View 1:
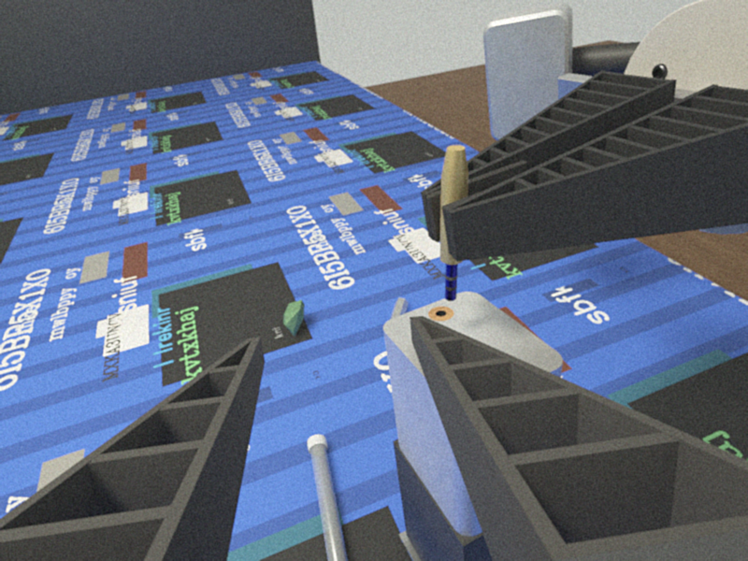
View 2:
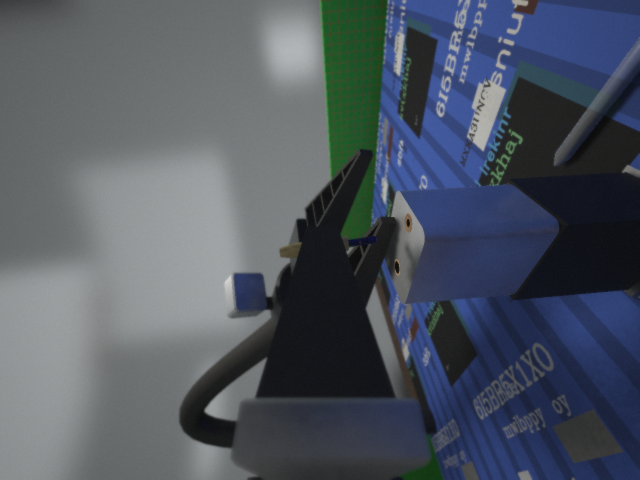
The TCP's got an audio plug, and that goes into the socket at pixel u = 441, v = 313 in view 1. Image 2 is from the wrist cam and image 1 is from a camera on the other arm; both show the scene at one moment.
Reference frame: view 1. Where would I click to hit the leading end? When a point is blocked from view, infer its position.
(450, 299)
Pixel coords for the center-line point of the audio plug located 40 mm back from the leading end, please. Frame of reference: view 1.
(455, 169)
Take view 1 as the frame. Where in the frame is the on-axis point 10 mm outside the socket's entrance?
(439, 288)
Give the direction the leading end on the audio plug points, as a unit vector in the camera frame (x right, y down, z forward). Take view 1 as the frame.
[0.06, 0.84, 0.53]
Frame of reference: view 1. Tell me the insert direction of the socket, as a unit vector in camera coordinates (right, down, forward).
[0.12, 0.85, 0.52]
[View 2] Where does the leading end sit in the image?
(376, 239)
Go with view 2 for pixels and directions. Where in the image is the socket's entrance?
(408, 223)
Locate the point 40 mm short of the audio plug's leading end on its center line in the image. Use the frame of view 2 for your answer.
(292, 251)
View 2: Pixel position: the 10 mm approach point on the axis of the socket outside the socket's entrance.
(386, 224)
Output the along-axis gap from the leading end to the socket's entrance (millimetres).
12.5 mm
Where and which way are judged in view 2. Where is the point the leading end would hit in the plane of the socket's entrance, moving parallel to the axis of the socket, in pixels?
(401, 237)
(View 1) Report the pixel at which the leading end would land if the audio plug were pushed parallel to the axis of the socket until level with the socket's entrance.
(451, 332)
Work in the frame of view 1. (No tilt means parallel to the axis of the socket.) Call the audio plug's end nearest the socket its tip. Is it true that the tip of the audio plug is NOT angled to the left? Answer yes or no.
no
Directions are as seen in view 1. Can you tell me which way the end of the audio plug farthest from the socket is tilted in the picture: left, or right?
Right
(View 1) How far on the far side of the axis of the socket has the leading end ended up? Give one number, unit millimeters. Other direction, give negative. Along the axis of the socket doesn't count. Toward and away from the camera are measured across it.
-10.4
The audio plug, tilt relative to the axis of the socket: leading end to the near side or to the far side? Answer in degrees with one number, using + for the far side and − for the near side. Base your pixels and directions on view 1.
1
